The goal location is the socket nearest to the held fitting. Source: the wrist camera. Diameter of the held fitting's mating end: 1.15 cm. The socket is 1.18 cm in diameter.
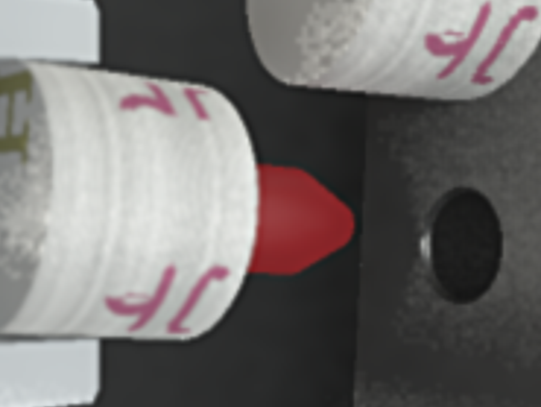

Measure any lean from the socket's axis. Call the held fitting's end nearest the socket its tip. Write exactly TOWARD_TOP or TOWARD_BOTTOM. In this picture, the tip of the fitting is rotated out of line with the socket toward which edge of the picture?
TOWARD_BOTTOM
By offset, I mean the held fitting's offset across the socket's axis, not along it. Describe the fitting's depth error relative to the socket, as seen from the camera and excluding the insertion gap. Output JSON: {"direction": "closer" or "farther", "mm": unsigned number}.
{"direction": "farther", "mm": 4.6}
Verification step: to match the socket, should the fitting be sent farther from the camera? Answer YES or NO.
NO
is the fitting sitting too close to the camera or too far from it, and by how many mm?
too far from the camera, 4.6 mm
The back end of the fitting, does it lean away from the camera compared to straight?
No
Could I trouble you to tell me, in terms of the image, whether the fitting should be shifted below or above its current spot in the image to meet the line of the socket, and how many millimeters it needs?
Below, 1.5 mm
